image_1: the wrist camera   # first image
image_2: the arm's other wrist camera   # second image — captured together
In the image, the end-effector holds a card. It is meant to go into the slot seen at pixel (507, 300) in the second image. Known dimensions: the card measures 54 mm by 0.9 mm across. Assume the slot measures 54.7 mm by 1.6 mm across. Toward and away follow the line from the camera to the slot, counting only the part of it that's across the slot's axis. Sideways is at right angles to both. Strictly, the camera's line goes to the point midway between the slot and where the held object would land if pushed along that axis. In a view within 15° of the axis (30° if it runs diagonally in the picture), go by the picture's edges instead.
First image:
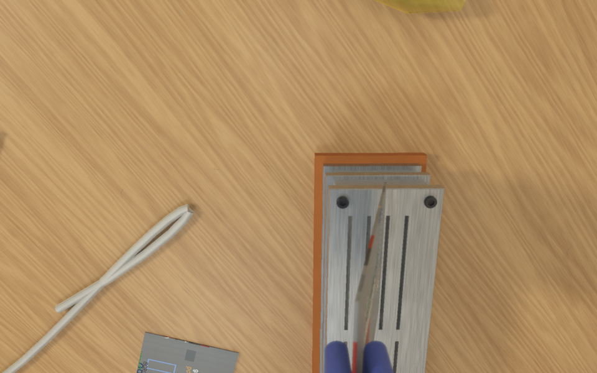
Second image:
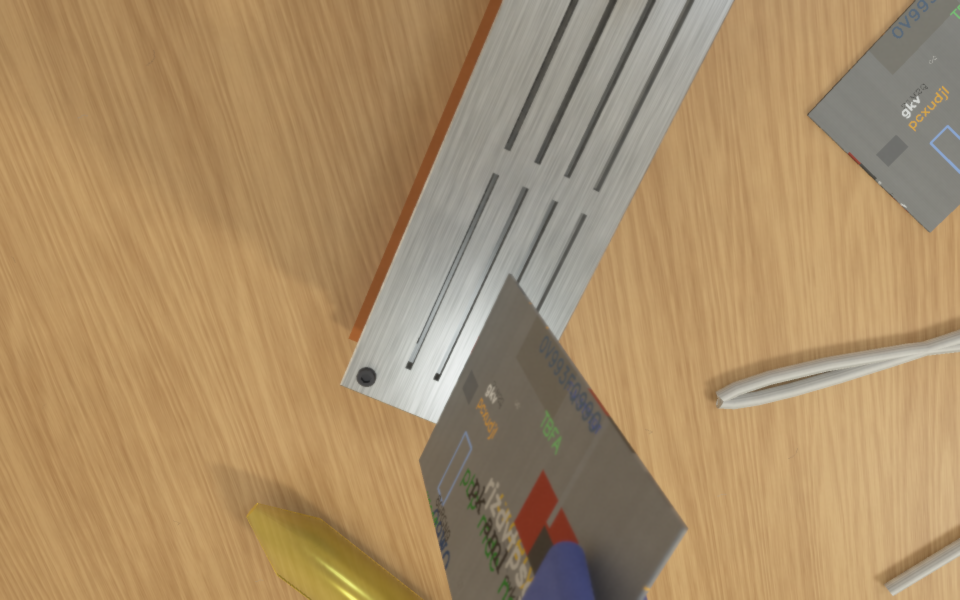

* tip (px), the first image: [381, 247]
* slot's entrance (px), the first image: [366, 275]
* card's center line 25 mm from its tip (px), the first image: [376, 277]
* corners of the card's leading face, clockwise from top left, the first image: [384, 185], [386, 185], [379, 304], [376, 304]
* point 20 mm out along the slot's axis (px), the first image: [374, 301]
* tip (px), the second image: [463, 371]
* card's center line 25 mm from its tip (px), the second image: [486, 429]
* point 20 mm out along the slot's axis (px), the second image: [509, 327]
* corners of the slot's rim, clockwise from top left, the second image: [550, 202], [557, 204], [466, 390], [461, 388]
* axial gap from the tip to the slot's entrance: 9.9 mm
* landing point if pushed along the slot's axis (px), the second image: [464, 355]
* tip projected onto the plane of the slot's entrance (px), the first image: [377, 237]
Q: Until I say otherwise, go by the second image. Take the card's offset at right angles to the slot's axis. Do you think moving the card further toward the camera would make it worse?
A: No
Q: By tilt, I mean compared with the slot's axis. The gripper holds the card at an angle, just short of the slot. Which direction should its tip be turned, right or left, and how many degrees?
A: Right, 13 degrees
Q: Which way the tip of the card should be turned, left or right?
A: It should be turned to the right.
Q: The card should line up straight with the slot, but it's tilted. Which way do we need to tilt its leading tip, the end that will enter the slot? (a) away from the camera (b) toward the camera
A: a
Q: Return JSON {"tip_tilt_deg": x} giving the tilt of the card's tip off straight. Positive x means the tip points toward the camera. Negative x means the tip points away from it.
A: {"tip_tilt_deg": 7}
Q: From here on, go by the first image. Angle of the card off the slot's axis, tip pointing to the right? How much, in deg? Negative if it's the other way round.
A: 14
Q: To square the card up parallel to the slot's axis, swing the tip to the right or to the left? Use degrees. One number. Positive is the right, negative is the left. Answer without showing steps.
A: -14
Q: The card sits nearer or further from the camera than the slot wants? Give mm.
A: Nearer, 15.4 mm.
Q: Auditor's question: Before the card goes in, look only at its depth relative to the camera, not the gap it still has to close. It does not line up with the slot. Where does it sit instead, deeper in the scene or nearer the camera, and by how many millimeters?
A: Nearer the camera, 15.4 mm
